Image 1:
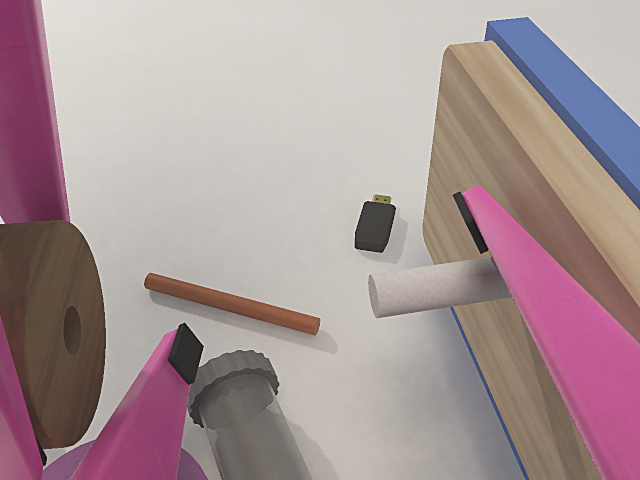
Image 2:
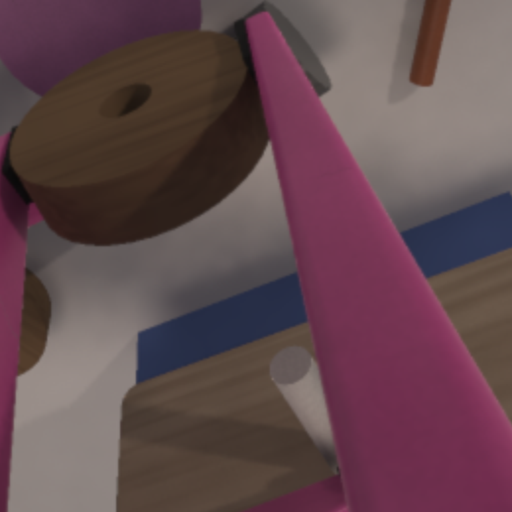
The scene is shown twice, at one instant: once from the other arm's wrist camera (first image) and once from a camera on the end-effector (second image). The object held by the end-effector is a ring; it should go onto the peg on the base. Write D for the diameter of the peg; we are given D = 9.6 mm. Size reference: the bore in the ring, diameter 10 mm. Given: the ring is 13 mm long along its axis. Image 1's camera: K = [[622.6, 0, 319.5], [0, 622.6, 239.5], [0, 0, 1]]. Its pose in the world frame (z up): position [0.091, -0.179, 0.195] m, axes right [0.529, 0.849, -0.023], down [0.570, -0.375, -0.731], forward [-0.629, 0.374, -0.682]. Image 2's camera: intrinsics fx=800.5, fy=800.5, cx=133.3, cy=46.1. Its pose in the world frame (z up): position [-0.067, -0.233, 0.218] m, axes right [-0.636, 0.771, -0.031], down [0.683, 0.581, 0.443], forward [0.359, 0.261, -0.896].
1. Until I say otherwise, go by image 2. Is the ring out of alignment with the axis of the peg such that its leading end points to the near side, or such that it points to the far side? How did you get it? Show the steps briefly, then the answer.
If it were straight, the ring would be seen about 61° from end-on
It's seen about 59° from end-on
Its rear end leans 61 - 59 = 2° to the near side, so its leading end points to the far side
Answer: far side
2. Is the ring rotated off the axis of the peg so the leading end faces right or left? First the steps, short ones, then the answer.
Leading end at [153, 156]
10 mm back along its center line: [131, 112]
If it were straight, that would be at [126, 114]
The difference has a component of 5.1 px right
At about 5.7 px/mm, that's 5.1 / 5.7 = 0.9 mm
Its rear end leans asin(0.9 / 10) = 5° that way, so its leading end points left
Answer: left
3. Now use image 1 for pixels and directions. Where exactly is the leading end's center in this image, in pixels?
[72, 330]
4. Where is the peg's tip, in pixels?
[373, 296]
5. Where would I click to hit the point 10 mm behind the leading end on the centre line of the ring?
[22, 334]
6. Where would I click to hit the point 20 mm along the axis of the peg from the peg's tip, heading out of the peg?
[281, 310]
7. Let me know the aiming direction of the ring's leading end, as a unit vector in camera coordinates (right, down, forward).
[1.00, -0.07, 0.05]
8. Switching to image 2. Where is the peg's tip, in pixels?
[290, 364]
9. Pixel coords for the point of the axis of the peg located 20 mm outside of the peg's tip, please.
[250, 301]
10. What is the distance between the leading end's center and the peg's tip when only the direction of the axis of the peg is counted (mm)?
62.2
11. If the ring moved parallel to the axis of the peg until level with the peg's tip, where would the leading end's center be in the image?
[293, 376]
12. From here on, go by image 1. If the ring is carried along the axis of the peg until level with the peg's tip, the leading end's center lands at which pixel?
[373, 285]
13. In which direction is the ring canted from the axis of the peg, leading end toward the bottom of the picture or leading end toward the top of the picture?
down
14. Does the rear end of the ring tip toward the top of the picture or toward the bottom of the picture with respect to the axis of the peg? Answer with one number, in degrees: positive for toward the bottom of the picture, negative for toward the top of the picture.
-4
